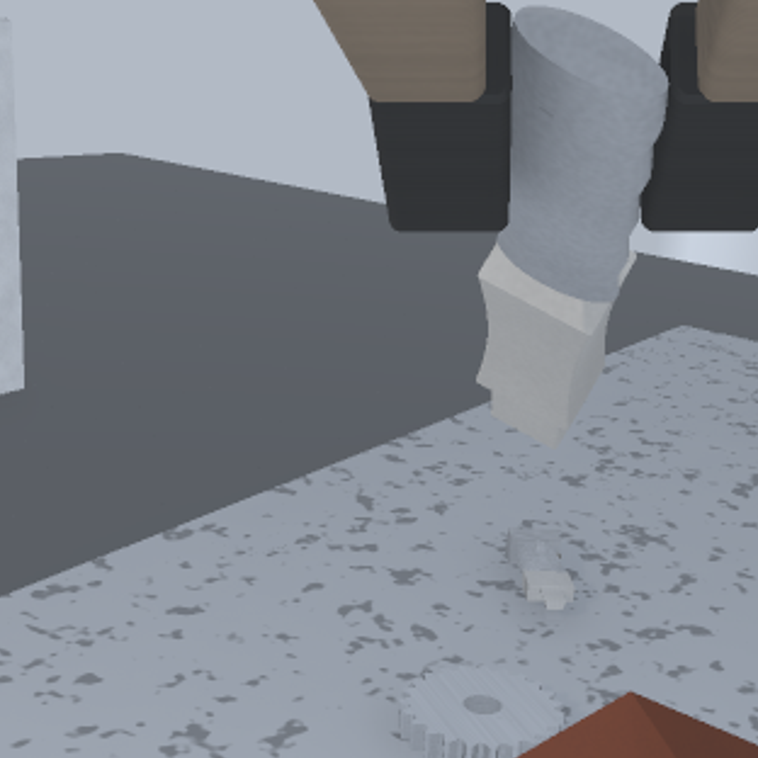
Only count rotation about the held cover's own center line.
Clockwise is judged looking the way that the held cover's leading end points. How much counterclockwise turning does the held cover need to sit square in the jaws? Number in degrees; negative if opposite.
+29
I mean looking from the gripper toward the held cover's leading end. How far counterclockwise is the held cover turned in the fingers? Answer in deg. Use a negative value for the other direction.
-29
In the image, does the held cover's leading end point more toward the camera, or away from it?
away
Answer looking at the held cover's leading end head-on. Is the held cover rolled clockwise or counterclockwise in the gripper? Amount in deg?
counterclockwise, 29°
